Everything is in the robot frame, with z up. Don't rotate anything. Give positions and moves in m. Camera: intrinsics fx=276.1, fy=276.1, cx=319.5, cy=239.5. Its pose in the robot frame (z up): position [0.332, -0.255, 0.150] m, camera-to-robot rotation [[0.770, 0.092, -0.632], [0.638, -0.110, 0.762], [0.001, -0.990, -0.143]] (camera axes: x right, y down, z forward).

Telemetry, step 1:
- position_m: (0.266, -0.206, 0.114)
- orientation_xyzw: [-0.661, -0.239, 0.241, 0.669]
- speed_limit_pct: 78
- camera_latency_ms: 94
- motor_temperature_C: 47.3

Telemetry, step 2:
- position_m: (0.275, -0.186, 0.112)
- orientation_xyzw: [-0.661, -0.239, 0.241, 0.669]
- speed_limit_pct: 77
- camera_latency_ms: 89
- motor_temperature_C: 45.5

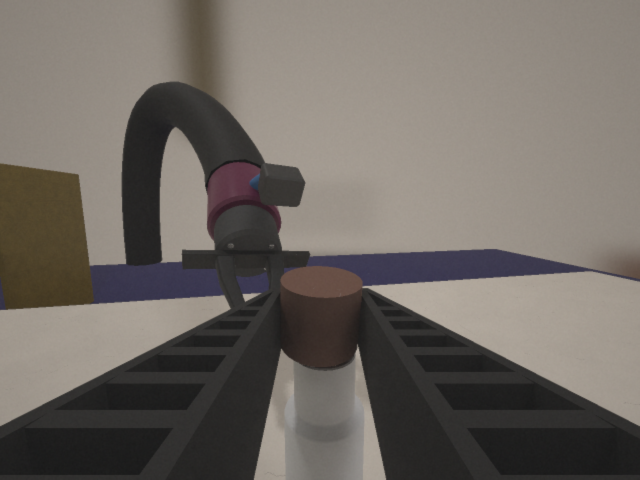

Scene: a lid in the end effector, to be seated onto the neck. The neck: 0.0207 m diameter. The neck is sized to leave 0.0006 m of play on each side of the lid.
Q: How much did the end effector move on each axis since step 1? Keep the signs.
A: (0.009, 0.020, -0.002)

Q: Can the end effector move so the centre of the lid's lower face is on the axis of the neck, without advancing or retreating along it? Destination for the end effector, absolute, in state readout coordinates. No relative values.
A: (0.275, -0.183, 0.112)

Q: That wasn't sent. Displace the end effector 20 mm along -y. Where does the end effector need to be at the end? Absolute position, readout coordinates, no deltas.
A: (0.275, -0.206, 0.112)
